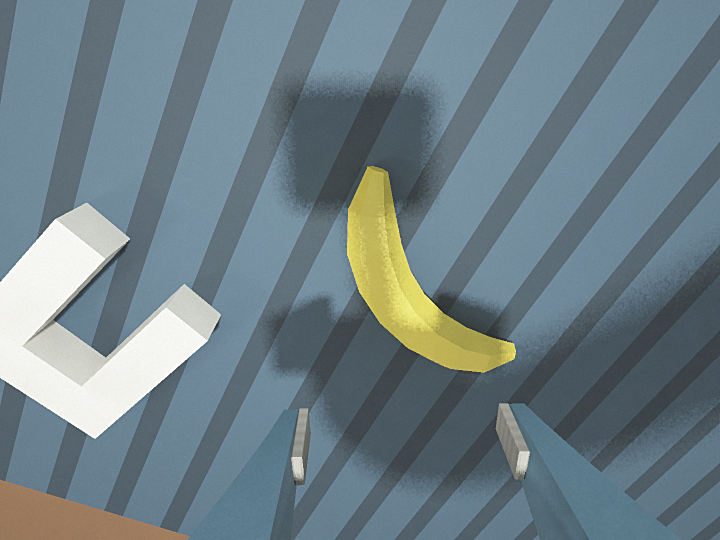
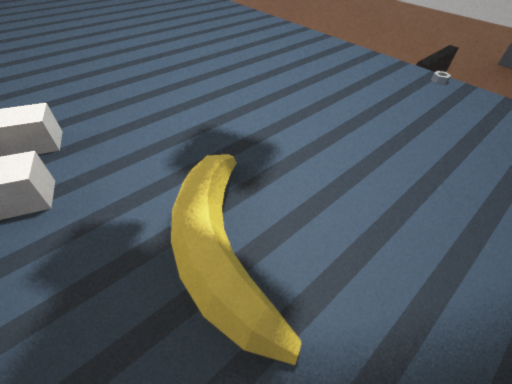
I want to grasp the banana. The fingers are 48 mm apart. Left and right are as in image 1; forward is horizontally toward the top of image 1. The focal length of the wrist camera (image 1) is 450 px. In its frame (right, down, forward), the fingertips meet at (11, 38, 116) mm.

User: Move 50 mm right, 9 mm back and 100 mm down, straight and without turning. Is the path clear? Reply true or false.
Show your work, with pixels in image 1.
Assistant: Path of the gripper's tip: (403, 417) to (487, 277)
Height above the table: 140 mm to 40 mm
Nothing is in the way.
Answer: true
